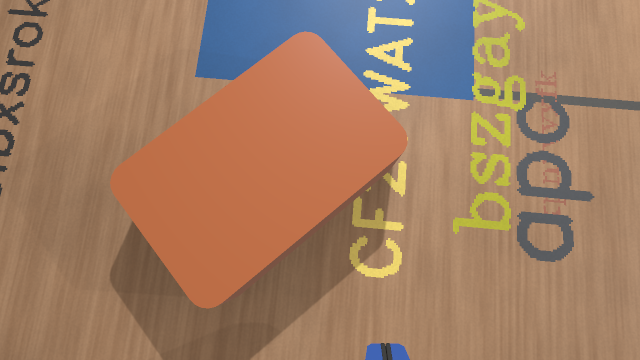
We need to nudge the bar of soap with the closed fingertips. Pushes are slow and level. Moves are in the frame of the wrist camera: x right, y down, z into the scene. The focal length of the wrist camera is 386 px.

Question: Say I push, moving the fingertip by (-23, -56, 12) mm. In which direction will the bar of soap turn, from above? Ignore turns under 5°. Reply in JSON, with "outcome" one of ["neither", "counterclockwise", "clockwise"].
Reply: {"outcome": "counterclockwise"}
